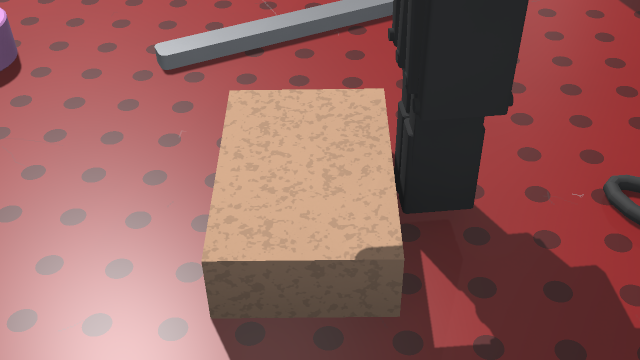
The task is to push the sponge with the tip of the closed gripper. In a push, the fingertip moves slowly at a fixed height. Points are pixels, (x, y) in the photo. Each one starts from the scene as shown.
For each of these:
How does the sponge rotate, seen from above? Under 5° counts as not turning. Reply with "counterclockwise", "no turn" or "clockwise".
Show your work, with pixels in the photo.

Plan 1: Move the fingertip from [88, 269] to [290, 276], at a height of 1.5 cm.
Center of mass: [305, 191]
Looking along the push, its line passes 4.4 cm right of the center of mass.
Pushing on the right turns it counterclockwise.
Answer: counterclockwise

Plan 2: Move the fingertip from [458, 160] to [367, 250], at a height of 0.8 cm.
Center of mass: [305, 191]
Looking along the push, its line passes 3.2 cm left of the center of mass.
Pushing on the left turns it clockwise.
Answer: clockwise

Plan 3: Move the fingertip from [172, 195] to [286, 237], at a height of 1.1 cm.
Center of mass: [305, 191]
Looking along the push, its line passes 2.2 cm right of the center of mass.
Pushing on the right turns it counterclockwise.
Answer: counterclockwise
